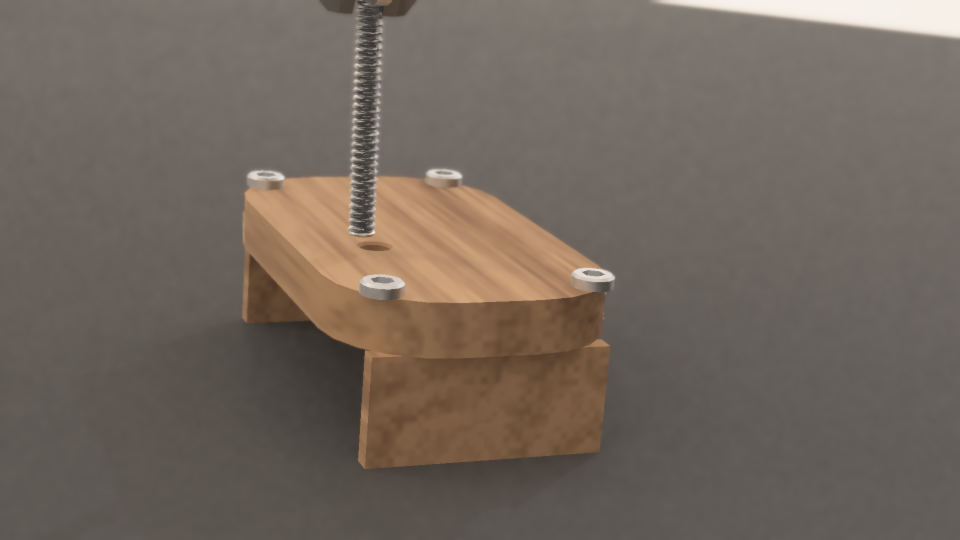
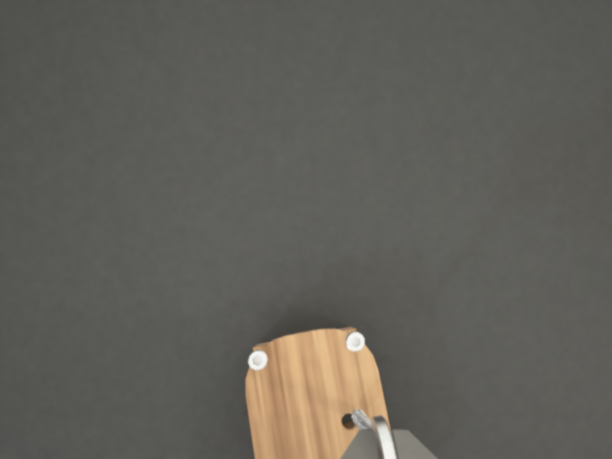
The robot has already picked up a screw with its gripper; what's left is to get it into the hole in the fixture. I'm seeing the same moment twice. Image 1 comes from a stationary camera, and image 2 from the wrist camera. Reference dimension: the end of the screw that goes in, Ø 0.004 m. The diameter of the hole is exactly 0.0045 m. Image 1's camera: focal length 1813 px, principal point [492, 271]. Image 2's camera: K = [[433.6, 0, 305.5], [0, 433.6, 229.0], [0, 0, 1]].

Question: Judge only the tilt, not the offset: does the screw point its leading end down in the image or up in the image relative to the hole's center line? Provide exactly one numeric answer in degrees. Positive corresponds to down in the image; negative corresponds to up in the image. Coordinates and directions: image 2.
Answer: 1
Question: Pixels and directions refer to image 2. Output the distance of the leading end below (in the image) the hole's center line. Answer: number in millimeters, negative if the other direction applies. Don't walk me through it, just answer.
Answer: -2.3
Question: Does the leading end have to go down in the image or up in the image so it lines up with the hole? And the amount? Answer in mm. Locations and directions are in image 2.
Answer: Down, 2.3 mm
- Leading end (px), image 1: [361, 234]
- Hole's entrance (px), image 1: [374, 246]
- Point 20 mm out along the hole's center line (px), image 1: [383, 111]
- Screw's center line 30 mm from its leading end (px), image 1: [369, 26]
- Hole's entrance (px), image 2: [349, 421]
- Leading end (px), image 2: [357, 415]
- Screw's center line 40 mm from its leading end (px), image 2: [386, 455]
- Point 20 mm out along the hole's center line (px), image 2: [357, 440]
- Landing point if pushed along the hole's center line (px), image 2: [356, 413]
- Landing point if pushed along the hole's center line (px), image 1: [360, 249]
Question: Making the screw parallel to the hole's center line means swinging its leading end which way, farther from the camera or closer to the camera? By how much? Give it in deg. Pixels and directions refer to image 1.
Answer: Closer, 1°
